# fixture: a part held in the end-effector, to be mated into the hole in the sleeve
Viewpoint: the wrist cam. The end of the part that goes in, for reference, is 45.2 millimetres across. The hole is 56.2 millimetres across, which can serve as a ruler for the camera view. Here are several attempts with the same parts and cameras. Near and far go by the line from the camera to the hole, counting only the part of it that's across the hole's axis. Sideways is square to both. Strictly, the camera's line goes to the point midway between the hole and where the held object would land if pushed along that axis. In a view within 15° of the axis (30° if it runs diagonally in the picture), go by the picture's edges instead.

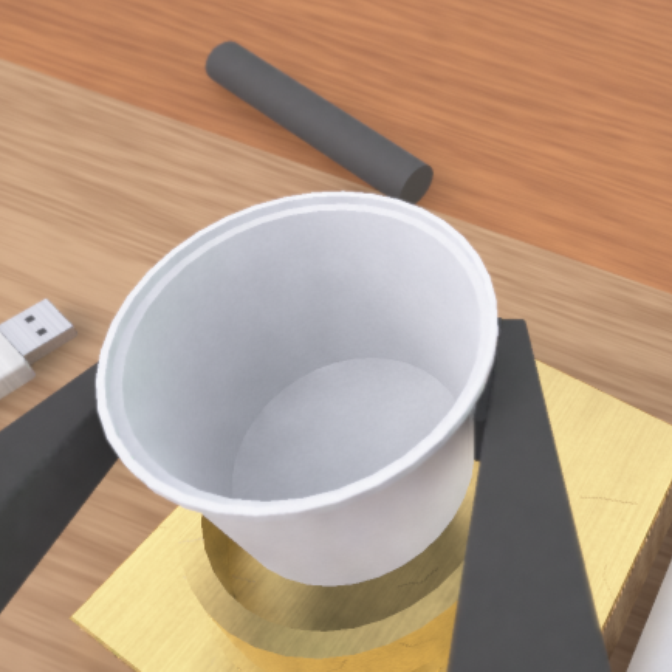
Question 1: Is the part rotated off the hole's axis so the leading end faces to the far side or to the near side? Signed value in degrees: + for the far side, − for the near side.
3
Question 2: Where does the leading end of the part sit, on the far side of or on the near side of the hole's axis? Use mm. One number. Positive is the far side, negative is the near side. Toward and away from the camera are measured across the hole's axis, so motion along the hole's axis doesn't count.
-1
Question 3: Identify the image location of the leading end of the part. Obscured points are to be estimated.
(354, 458)

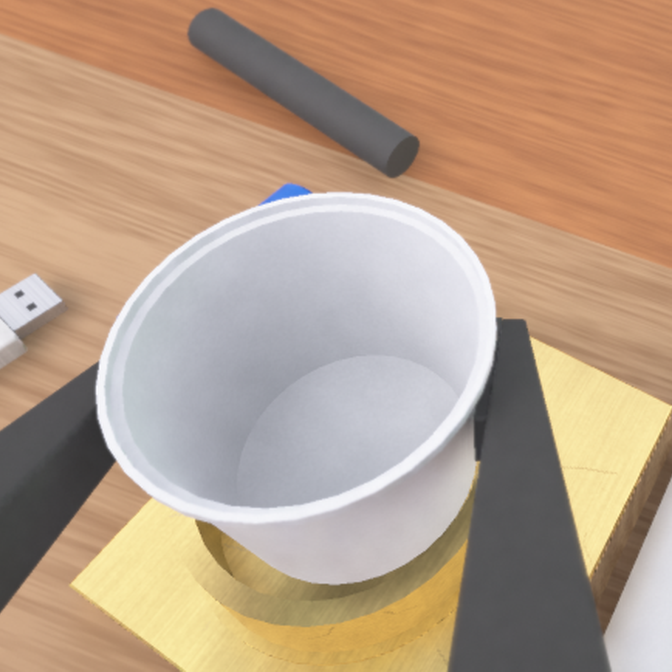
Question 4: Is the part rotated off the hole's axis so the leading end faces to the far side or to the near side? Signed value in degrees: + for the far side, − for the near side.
0
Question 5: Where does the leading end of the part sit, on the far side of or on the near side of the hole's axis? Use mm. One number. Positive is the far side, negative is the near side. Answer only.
-7
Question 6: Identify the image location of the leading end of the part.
(358, 456)

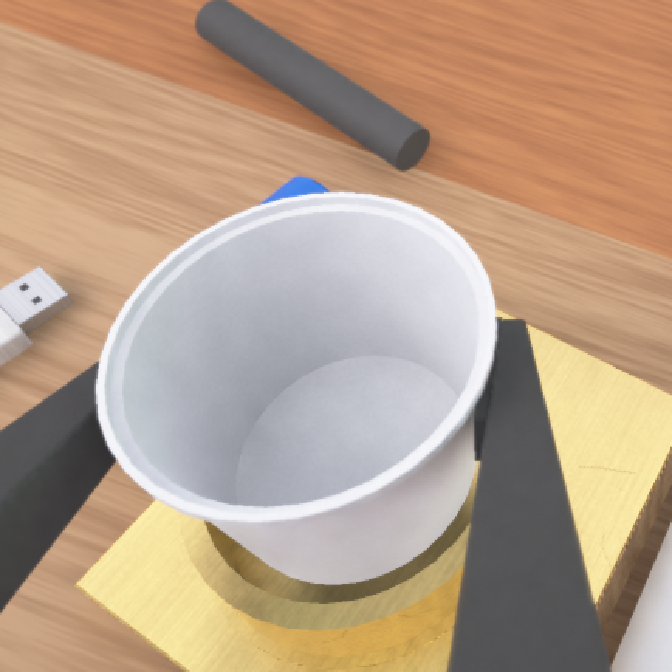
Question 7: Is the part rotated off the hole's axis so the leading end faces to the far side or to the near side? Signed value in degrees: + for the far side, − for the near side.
0
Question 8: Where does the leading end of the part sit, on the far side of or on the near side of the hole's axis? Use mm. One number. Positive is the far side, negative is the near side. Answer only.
-4
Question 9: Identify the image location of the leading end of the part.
(357, 456)

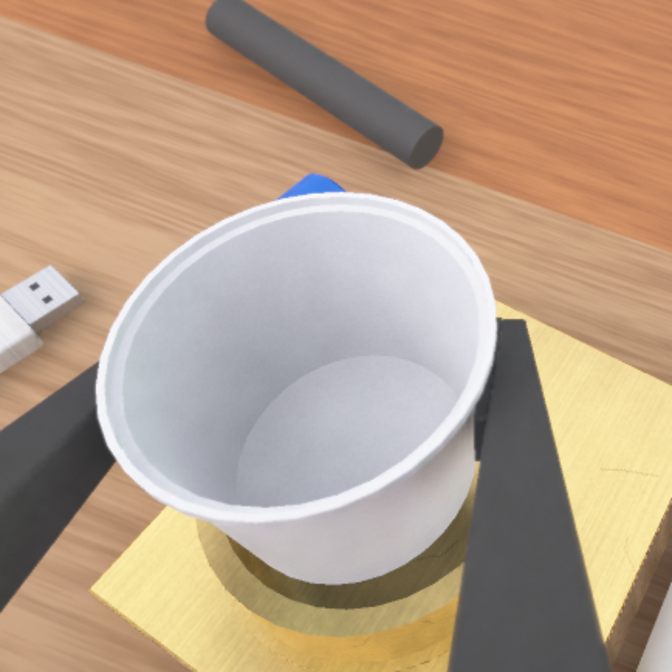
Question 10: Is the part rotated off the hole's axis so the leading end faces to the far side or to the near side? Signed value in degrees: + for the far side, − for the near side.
0
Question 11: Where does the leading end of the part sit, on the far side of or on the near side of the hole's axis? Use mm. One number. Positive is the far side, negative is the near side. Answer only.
0
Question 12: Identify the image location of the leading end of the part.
(357, 456)

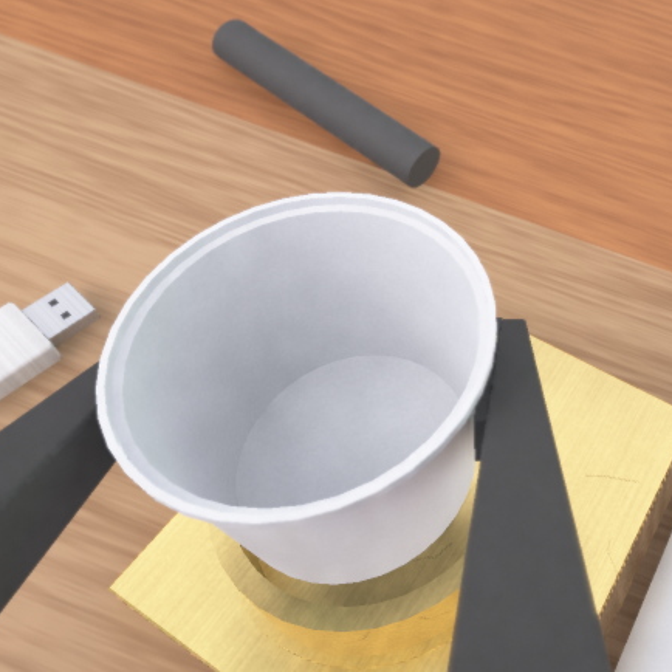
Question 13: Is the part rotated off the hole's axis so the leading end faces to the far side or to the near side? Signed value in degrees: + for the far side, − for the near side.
0
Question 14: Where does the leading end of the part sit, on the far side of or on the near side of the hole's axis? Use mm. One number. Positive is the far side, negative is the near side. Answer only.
-4
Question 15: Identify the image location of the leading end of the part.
(357, 456)

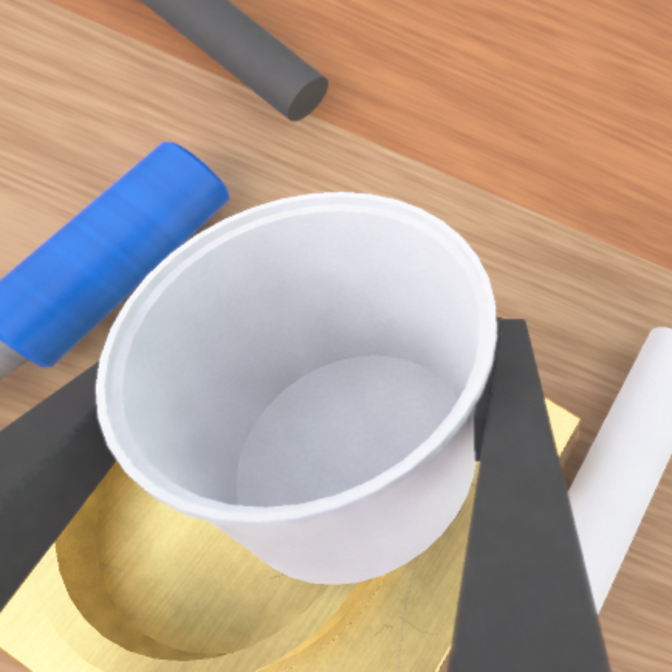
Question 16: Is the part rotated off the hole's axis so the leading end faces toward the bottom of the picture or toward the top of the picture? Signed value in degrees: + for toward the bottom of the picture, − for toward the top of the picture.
15
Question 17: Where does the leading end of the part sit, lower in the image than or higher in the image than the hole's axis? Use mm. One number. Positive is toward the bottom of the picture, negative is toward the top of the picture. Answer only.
-5
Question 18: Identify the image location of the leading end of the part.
(357, 456)

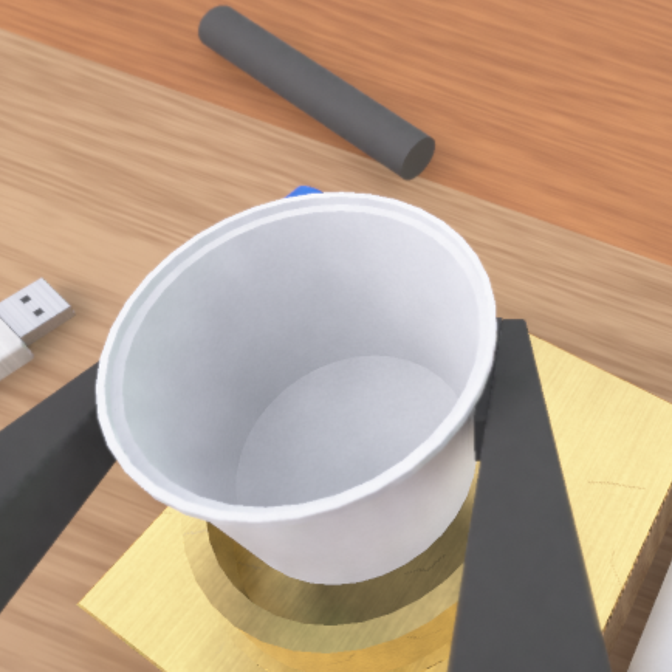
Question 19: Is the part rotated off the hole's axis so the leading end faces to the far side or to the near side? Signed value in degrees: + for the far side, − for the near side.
0
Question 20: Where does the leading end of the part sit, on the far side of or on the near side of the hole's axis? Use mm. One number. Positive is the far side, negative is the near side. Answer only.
0
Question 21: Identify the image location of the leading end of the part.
(357, 456)

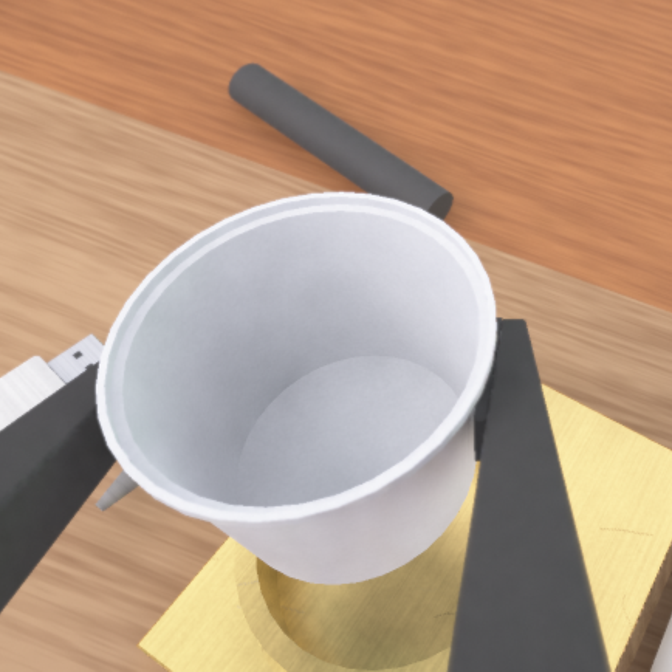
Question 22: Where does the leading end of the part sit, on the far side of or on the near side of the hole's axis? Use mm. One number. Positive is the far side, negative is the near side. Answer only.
4
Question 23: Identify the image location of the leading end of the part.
(357, 456)
